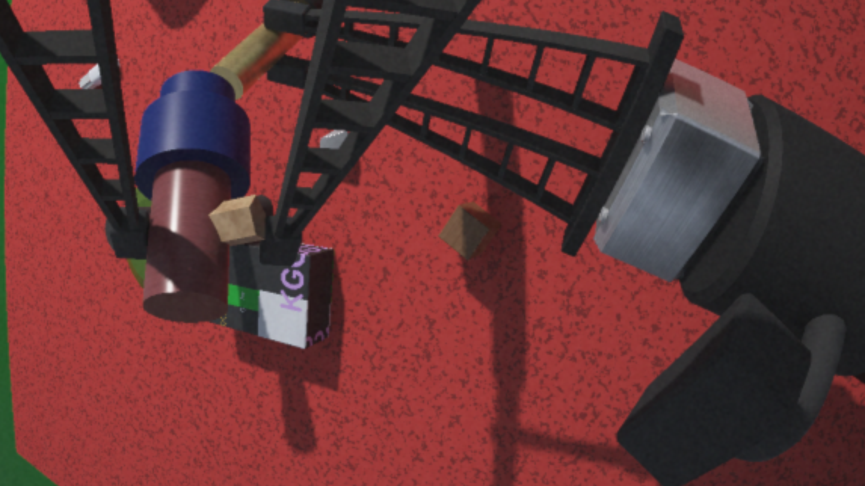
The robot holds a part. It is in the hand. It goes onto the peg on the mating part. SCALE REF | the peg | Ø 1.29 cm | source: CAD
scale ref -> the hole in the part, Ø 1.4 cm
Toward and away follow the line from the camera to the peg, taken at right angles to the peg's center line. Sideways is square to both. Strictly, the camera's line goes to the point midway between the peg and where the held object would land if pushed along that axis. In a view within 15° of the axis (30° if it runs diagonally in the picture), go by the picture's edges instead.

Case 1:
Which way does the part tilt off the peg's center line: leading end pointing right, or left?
Left
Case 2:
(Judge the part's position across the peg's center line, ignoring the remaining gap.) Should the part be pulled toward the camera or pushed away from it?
pushed
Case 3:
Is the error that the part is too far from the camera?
No
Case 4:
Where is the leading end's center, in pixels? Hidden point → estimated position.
[197, 95]
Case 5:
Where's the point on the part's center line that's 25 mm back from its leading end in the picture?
[193, 165]
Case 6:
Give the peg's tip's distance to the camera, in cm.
19.1 cm
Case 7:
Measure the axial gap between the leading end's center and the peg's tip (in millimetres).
16
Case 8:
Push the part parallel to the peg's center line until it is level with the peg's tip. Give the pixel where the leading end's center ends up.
[229, 65]
